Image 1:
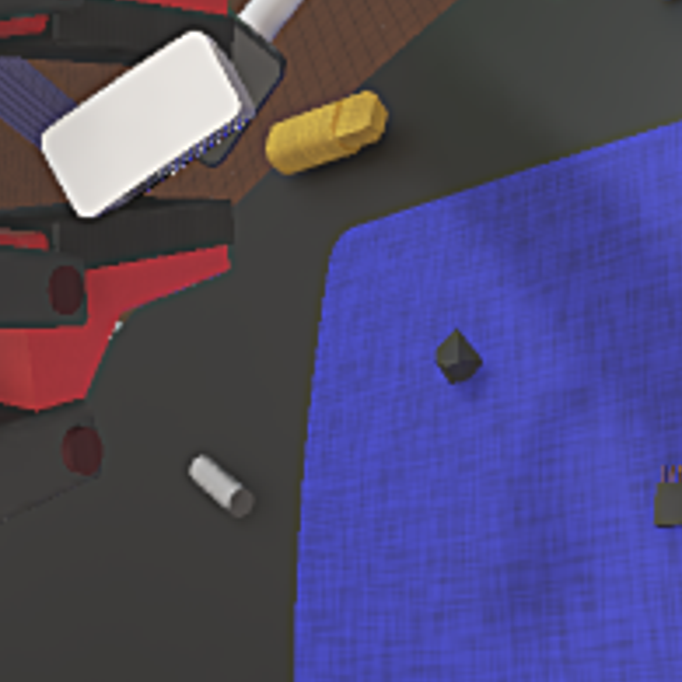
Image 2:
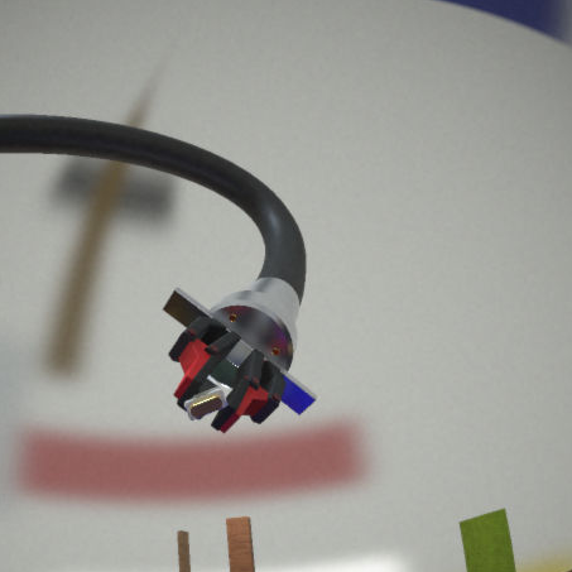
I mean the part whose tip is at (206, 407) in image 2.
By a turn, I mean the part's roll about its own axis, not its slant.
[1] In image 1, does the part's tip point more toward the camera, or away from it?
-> away

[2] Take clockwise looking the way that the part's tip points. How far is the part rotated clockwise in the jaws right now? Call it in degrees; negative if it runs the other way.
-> -31.3

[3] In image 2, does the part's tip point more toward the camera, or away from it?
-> toward

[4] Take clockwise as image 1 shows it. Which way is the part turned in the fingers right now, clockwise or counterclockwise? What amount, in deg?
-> counterclockwise, 31.3°
